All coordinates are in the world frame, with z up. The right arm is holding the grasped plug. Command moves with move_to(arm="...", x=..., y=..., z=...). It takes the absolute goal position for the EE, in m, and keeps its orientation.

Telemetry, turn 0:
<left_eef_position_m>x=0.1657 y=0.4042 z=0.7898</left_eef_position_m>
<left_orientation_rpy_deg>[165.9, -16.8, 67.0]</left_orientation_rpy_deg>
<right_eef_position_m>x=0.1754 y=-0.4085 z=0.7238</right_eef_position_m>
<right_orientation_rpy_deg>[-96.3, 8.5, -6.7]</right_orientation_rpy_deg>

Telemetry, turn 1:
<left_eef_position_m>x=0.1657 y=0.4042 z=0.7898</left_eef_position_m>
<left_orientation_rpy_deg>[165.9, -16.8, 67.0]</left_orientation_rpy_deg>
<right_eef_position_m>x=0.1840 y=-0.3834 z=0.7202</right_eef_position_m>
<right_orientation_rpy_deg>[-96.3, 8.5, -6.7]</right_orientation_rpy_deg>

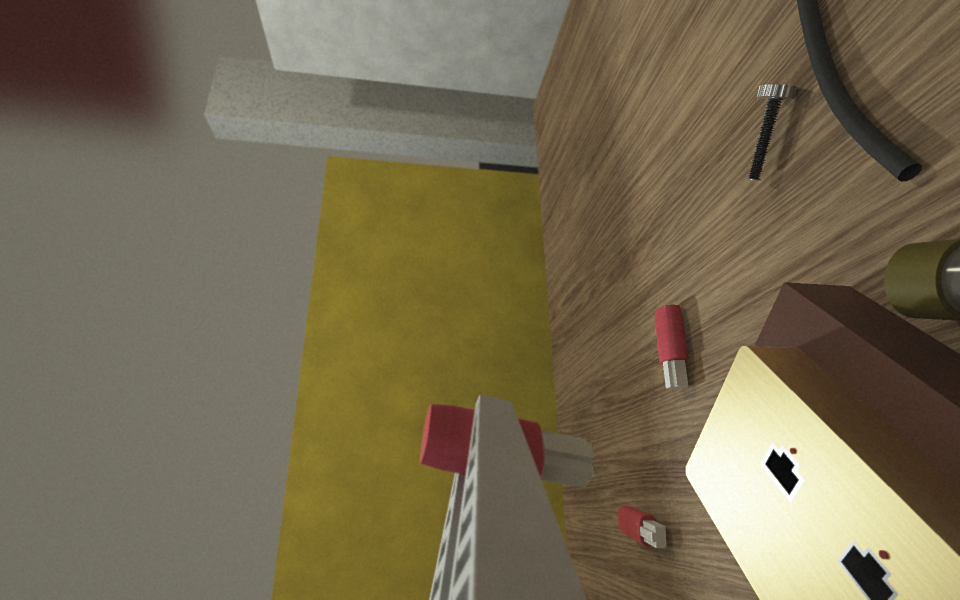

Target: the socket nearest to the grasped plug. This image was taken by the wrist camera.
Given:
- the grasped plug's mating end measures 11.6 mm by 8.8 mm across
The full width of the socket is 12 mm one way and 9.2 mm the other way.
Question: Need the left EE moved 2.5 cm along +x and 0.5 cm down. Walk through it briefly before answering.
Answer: Now at x=0.1657 y=0.4042 z=0.7898
Move by x=0.0250 y=0.0000 z=-0.0050
x: 0.1657 + 0.0250 = 0.1907
y: 0.4042 + 0.0000 = 0.4042
z: 0.7898 - 0.0050 = 0.7848
So: move_to(arm="left", x=0.1907, y=0.4042, z=0.7848)
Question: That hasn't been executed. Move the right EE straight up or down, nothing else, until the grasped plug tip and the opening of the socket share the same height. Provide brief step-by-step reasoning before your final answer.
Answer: Now at x=0.1840 y=-0.3834 z=0.7202
Move by x=0.0000 y=0.0000 z=-0.0603
x: 0.1840 + 0.0000 = 0.1840
y: -0.3834 + 0.0000 = -0.3834
z: 0.7202 - 0.0603 = 0.6599
So: move_to(arm="right", x=0.1840, y=-0.3834, z=0.6599)
